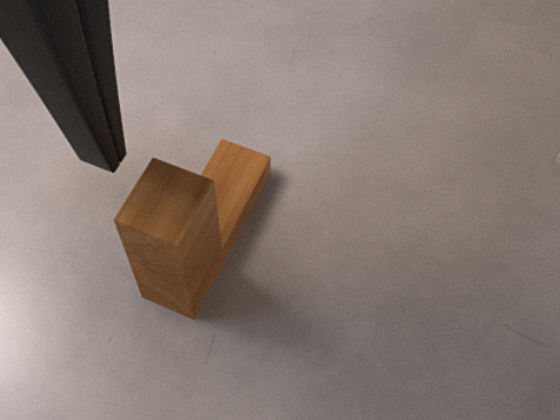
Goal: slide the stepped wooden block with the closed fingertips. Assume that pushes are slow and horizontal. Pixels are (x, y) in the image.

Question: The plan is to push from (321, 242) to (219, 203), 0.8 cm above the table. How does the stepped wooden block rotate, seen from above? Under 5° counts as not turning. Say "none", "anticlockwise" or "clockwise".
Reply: anticlockwise
